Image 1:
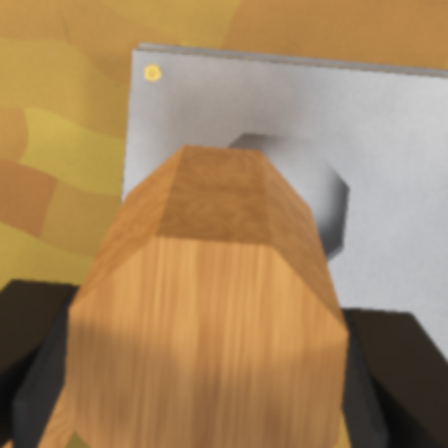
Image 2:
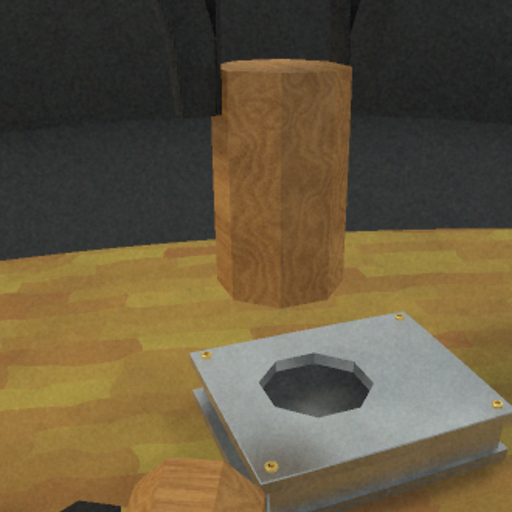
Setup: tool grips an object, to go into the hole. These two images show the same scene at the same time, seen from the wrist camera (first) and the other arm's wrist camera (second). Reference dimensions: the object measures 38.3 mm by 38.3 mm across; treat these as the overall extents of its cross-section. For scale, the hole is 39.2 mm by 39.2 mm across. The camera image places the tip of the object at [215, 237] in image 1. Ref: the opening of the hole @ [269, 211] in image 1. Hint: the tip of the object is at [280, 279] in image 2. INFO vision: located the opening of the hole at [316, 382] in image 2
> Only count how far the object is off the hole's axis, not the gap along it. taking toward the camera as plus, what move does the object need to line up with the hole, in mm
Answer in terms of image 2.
-2 mm
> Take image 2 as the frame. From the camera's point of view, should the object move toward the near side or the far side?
Toward the far side.
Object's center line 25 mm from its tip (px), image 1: [212, 274]
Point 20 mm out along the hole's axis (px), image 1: [271, 233]
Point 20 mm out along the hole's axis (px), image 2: [318, 335]
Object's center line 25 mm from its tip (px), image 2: [280, 208]
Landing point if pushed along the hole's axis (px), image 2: [279, 384]
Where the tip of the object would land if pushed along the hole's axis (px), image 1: [219, 192]
